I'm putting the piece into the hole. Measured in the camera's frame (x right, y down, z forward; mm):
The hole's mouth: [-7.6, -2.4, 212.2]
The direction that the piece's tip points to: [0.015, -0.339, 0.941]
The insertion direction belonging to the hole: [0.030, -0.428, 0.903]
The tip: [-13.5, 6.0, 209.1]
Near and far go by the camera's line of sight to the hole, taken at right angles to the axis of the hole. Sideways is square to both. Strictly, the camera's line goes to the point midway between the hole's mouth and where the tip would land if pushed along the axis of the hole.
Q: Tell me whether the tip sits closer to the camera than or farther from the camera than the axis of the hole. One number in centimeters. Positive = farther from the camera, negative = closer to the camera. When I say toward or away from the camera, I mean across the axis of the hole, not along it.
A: 0.71

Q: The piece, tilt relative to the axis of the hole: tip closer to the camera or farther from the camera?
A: farther

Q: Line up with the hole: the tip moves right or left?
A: right
